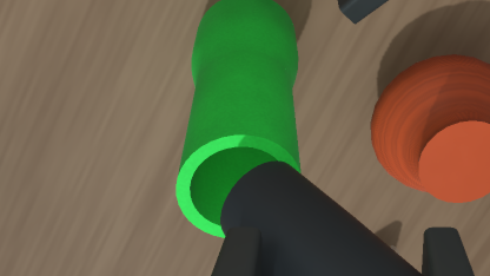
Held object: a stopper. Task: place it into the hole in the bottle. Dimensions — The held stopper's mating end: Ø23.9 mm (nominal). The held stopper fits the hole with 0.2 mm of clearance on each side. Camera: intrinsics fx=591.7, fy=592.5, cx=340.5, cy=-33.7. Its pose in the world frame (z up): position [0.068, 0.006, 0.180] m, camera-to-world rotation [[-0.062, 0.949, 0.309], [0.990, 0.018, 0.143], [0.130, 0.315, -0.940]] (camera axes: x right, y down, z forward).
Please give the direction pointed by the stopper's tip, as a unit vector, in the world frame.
[0.00, -0.52, -0.86]
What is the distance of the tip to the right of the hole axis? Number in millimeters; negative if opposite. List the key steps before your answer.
Tip at [260, 201], hole at [239, 188]
Gap along the axis ≈ 5.7 mm
Pushed straight in, it lands at [260, 186]
Its miss has a component of 21.0 px to the right
Scale that way ≈ 4.07 px/mm
Offset = 21.0 / 4.07 = 5.2 mm
So: 5.2
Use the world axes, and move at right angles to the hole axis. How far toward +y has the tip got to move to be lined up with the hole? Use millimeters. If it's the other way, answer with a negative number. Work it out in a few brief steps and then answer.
Move to the right ≈ -5.1 mm, along [0.00, 1.00, 0.00]
Move away from the viewer ≈ 0.5 mm, along [1.00, 0.00, 0.00]
y: -5.1 × 1.0 + 0.5 × 0.0 = -5.1 mm
So: -5.1
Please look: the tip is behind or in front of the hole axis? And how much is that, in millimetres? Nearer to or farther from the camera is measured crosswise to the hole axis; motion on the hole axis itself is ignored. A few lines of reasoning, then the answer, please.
Tip at [260, 201], hole at [239, 188]
Gap along the axis ≈ 5.7 mm
Pushed straight in, it lands at [260, 186]
Its miss has a component of 1.7 px toward the viewer
Scale that way ≈ 3.36 px/mm
Offset = 1.7 / 3.36 = 0.5 mm
So: 0.5 mm in front
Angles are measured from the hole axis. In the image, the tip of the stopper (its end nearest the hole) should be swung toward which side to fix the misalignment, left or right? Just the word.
right
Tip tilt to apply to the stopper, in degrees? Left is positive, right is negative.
-31°
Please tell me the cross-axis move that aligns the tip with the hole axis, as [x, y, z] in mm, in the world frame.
[0.5, -5.1, 0.0]
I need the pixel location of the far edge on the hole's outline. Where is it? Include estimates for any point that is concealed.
[239, 228]
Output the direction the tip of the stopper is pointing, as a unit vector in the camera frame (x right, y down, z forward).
[-0.62, -0.28, 0.73]
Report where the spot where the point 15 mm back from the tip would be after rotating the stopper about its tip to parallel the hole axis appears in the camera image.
[261, 249]
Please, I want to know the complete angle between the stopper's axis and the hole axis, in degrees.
31
